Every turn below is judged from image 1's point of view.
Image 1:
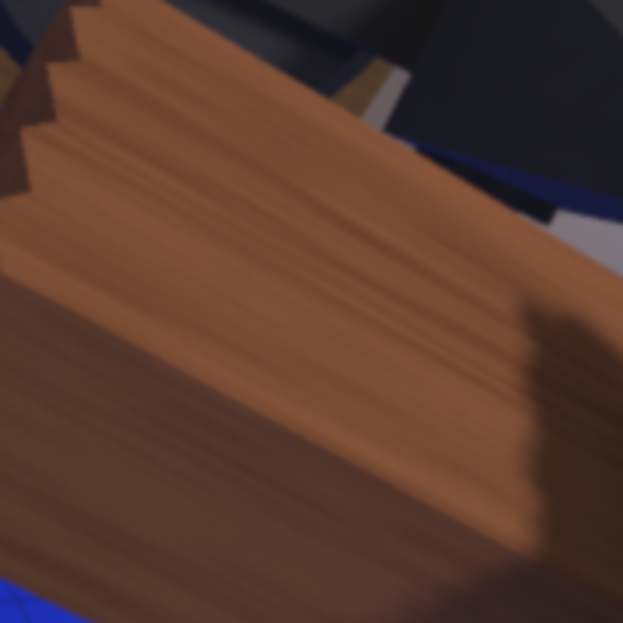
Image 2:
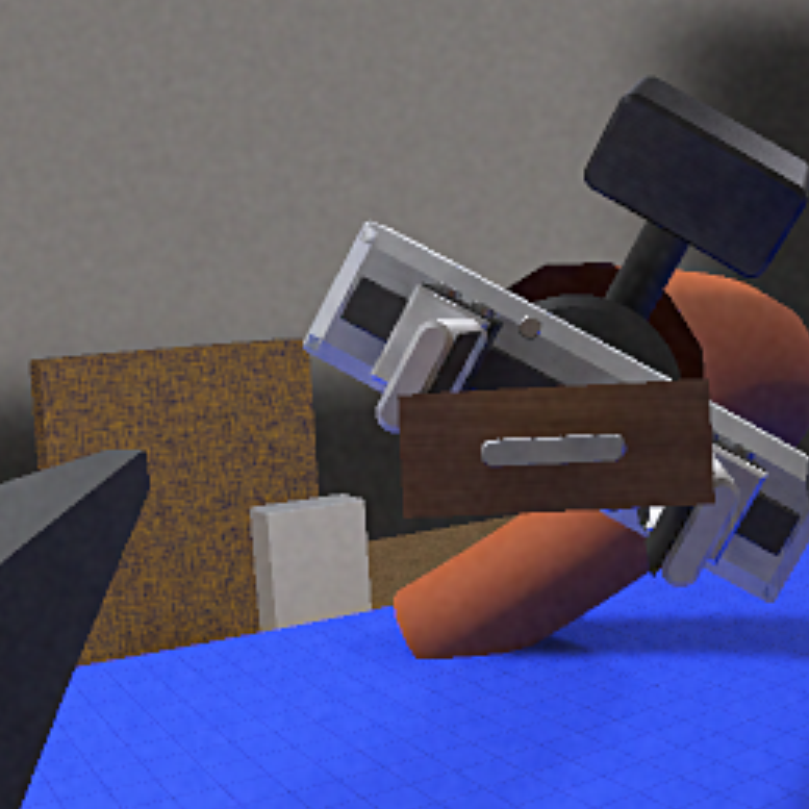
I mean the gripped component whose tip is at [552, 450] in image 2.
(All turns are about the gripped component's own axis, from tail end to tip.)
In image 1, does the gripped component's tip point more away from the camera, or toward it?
Away
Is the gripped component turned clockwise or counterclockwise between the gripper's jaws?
Clockwise
